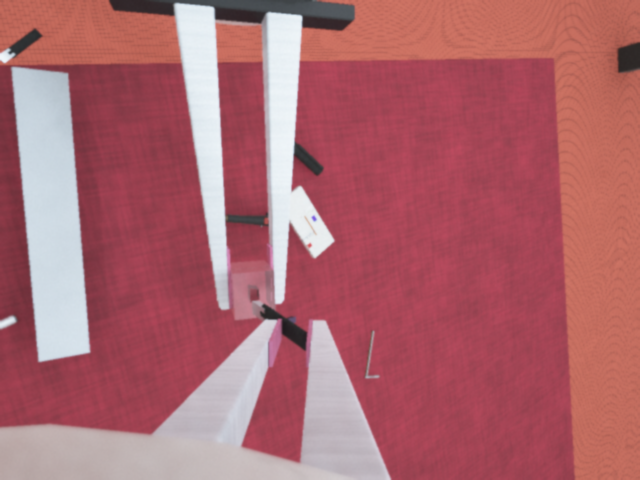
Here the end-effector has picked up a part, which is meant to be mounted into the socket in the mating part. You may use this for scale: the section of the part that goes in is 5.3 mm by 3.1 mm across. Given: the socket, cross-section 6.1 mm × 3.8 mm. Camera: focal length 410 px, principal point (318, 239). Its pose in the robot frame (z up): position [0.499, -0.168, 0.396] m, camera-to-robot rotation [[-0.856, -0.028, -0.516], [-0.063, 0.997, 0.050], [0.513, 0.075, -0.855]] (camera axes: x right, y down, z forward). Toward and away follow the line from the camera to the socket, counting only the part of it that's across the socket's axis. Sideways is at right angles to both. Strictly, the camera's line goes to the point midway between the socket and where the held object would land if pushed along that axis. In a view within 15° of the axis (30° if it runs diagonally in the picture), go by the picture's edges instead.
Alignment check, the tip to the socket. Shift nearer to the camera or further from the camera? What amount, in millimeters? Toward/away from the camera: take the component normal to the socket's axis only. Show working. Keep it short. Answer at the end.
Tip at (255, 306), socket at (254, 295)
Gap along the axis ≈ 10.9 mm
Pushed straight in, it lands at (251, 298)
Its miss has a component of 1.5 px further from the camera
Scale that way ≈ 2.35 px/mm
Offset = 1.5 / 2.35 = 0.6 mm
Answer: Nearer, 0.6 mm

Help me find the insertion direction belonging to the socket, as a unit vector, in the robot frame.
[-0.23, -0.07, -0.97]

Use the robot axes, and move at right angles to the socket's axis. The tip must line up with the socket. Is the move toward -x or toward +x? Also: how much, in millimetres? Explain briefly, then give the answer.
Move to the right ≈ 1.7 mm, along [-0.83, -0.51, 0.23]
Move further from the camera ≈ -0.6 mm, along [-0.51, 0.86, 0.06]
x: 1.7 × -0.83 + -0.6 × -0.51 = -1.1 mm
Answer: -x, 1.1 mm

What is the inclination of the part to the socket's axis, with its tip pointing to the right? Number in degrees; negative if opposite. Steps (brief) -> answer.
Tip at (255, 306)
30 mm back along its center line: (299, 337)
If it were straight, that would be at (270, 333)
The difference has a component of 24.9 px to the right
At about 3.2 px/mm, that's 24.9 / 3.2 = 7.8 mm
Its back end leans asin(7.8 / 30) = 15° that way, so its tip points to the left
Answer: -15

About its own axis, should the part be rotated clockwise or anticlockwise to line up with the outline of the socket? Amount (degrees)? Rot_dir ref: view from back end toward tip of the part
Clockwise, 2 deg

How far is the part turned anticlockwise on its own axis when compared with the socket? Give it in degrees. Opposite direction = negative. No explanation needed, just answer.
+2

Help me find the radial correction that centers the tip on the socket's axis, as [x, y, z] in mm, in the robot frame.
[-1.1, -1.4, 0.4]

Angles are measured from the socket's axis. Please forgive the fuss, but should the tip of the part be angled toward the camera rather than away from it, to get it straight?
No

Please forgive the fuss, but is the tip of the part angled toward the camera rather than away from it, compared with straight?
Yes
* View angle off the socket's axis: 17 deg
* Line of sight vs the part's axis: 36 deg
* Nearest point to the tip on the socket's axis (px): (258, 302)
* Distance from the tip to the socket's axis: 1.8 mm
